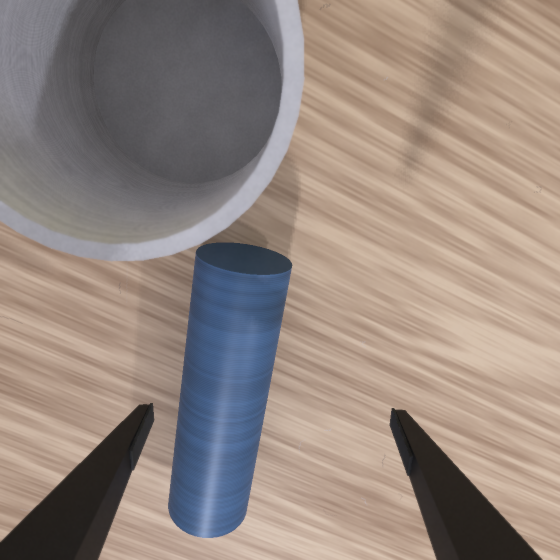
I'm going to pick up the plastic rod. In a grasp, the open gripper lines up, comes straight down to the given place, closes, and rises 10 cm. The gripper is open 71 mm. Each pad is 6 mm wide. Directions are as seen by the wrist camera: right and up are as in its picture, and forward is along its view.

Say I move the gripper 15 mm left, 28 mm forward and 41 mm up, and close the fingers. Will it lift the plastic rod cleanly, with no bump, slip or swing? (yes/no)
yes

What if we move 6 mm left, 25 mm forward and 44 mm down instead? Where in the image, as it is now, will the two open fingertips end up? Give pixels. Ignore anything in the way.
(157, 515) and (358, 519)

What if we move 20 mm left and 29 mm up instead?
(86, 314) and (323, 319)

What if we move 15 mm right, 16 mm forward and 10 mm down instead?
(213, 429) and (425, 433)

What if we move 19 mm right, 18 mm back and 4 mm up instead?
(209, 413) and (480, 419)
